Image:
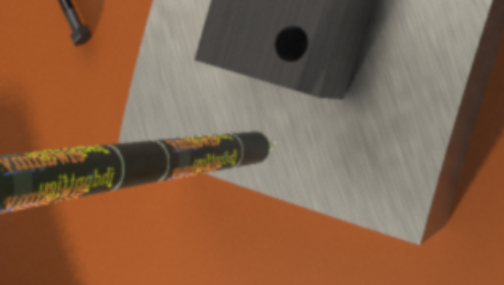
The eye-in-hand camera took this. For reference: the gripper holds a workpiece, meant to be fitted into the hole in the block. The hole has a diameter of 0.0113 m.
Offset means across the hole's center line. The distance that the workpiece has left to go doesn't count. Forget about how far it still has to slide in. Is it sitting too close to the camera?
No

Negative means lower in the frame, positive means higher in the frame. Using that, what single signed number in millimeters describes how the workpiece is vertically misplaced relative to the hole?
-30.8 mm
